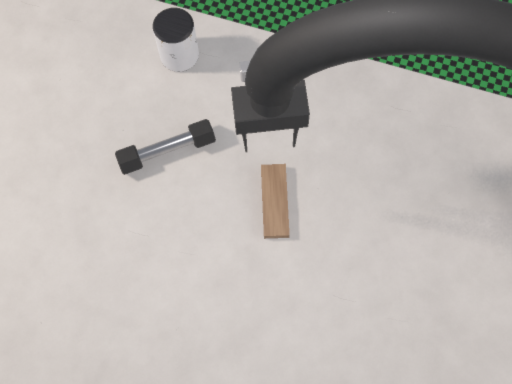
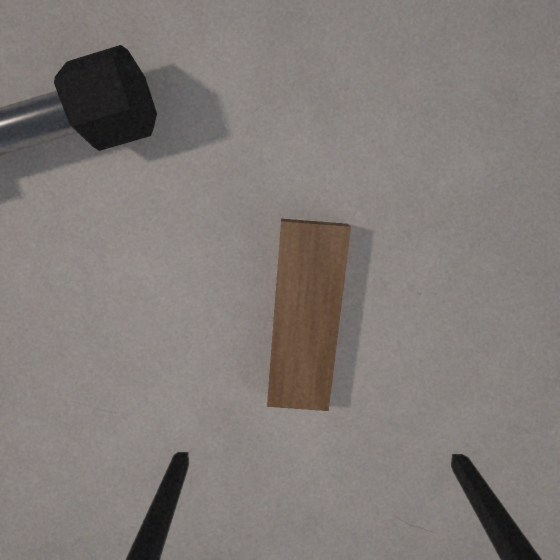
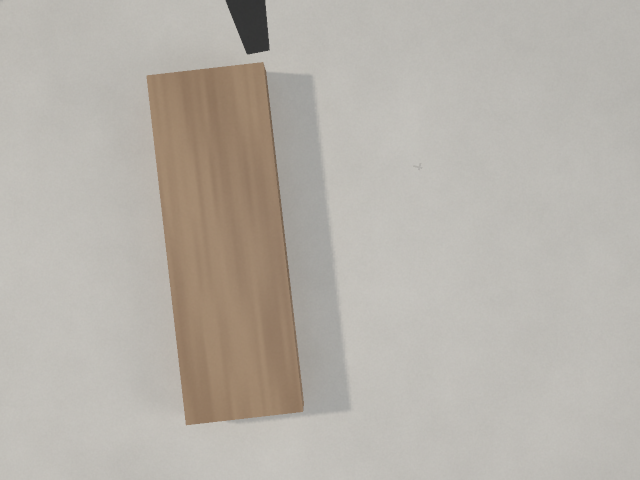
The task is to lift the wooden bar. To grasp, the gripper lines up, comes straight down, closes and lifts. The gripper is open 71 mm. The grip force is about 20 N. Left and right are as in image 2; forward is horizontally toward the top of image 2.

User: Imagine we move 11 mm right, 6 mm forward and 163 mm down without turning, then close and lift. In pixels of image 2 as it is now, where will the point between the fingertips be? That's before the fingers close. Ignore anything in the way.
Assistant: (316, 279)

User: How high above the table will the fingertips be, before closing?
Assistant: 19 mm

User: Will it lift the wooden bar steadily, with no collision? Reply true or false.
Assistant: false

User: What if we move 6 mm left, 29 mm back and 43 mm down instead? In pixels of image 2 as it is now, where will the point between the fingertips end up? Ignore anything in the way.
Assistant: (294, 445)

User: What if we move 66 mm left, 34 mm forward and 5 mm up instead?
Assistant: (47, 352)

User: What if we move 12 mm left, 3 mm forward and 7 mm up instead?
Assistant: (276, 467)

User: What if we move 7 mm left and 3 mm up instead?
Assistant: (294, 466)
